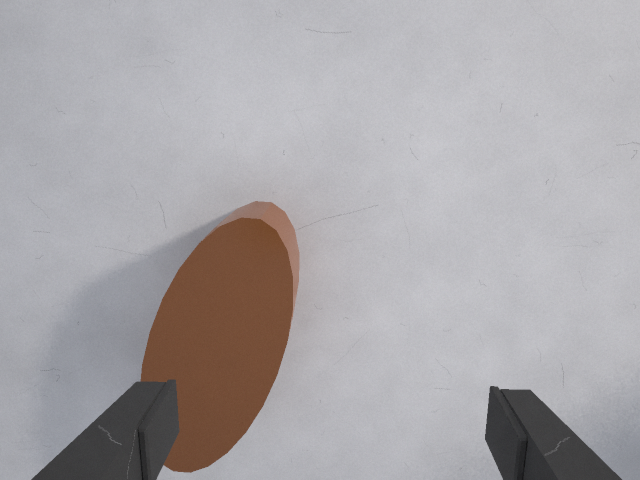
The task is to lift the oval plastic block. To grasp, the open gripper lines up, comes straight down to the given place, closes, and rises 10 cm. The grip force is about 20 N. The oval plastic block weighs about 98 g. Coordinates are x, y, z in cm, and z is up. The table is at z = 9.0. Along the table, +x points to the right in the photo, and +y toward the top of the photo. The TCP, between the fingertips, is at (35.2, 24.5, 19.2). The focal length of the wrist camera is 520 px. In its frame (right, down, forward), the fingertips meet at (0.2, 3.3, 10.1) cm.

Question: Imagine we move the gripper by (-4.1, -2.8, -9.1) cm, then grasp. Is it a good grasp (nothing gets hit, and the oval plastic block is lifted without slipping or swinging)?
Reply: Yes
